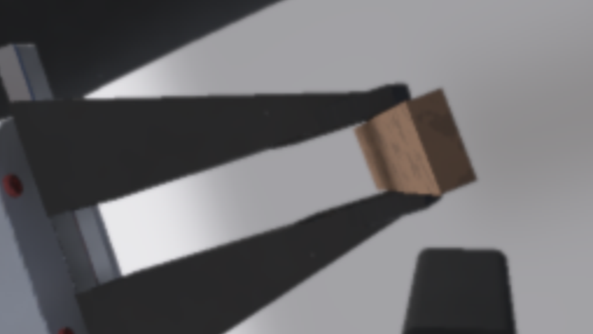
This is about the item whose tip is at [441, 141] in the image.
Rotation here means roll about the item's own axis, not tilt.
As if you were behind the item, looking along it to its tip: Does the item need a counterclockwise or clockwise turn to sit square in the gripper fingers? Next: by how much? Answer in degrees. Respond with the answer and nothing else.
4.1° counterclockwise
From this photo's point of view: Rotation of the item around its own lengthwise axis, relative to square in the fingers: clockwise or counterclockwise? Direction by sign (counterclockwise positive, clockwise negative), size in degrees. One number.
+4.1
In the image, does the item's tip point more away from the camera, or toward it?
toward
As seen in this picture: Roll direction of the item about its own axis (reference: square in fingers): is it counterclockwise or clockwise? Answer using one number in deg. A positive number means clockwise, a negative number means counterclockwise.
-4.1
